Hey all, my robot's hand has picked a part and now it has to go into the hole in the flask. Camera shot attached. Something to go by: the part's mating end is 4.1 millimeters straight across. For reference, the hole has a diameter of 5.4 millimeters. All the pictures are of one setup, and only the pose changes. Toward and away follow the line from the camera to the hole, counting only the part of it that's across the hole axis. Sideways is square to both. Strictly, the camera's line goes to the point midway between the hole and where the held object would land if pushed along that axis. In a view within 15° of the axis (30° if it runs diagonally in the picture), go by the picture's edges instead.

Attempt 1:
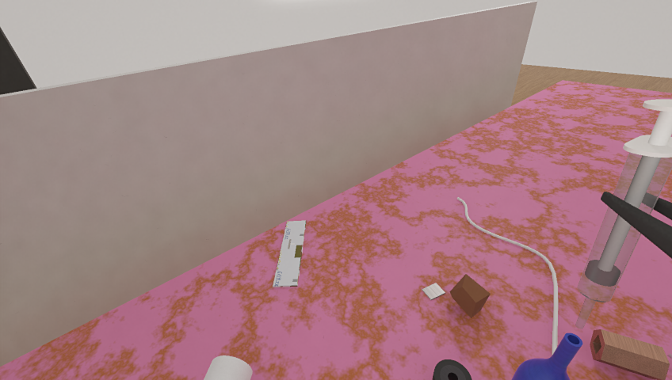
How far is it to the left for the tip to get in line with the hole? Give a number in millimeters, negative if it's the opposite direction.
-1

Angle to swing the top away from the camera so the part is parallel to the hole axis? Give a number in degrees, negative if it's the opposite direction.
-4
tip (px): (579, 326)

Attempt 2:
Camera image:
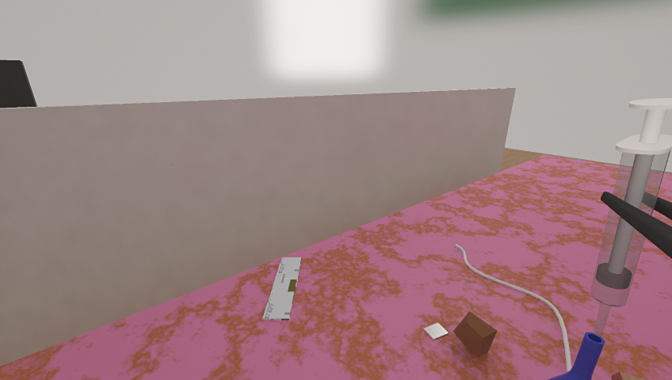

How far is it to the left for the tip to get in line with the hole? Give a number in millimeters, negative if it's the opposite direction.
1

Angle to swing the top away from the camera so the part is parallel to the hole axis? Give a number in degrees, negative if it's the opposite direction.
7
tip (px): (597, 334)

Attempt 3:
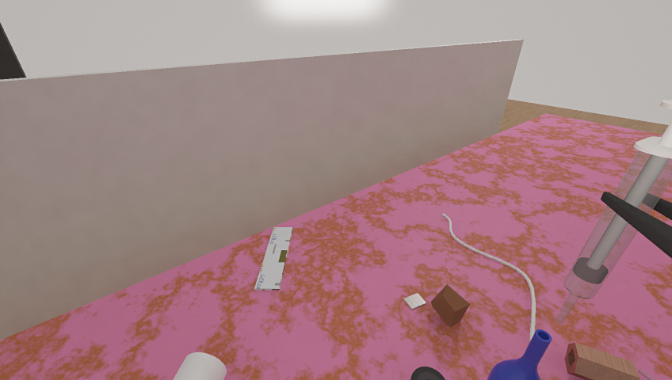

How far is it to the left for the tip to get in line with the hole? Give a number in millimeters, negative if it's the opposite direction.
3

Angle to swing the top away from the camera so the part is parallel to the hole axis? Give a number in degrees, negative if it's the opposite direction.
-2
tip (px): (558, 320)

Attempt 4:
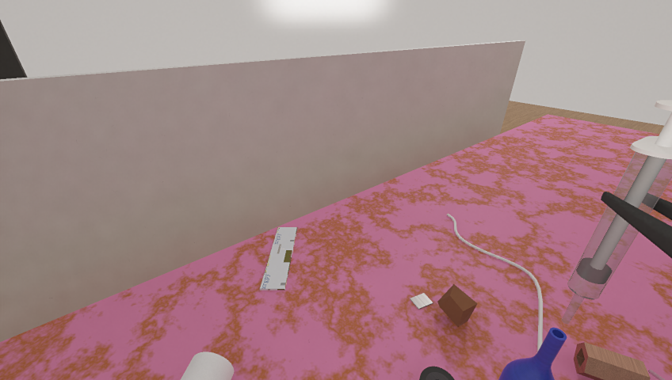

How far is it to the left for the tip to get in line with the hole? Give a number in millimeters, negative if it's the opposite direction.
0

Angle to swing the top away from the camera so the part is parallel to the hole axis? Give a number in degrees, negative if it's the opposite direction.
0
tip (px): (565, 321)

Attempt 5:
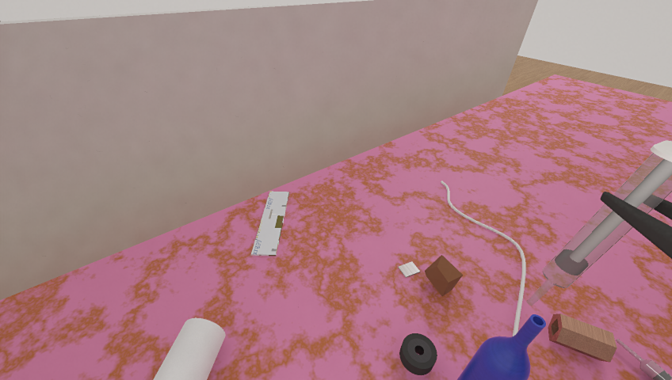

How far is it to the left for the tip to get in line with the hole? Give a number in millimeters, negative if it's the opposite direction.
-8

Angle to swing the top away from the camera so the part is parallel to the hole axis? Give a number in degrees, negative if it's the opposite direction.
-6
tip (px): (529, 303)

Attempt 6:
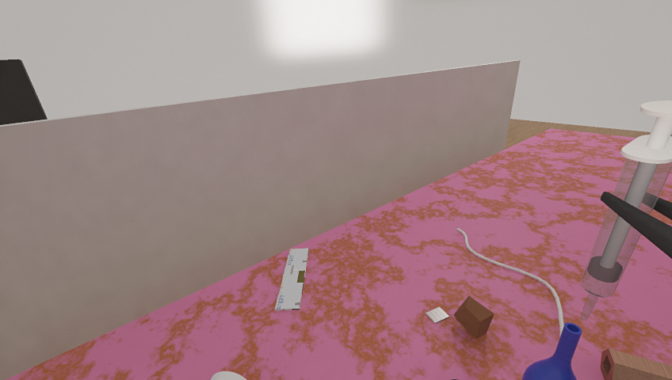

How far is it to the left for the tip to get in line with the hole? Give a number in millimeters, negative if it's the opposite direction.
3

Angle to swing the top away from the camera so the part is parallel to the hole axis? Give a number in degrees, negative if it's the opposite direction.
8
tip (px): (583, 318)

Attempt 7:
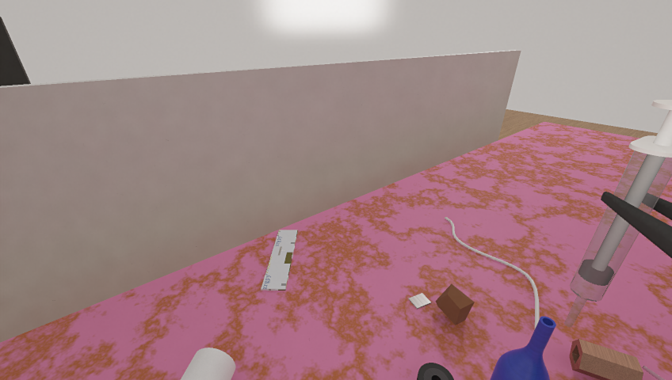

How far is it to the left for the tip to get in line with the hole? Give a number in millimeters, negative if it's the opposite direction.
8

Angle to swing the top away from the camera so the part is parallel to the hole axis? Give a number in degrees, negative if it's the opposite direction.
0
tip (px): (568, 324)

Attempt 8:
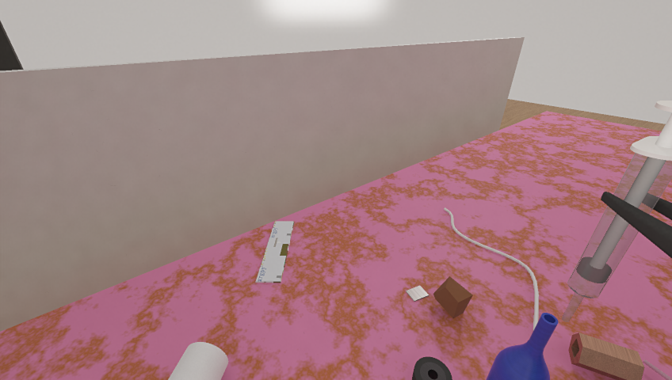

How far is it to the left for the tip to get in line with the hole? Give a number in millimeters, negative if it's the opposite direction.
6

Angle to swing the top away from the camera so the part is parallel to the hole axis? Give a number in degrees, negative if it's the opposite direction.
1
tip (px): (565, 319)
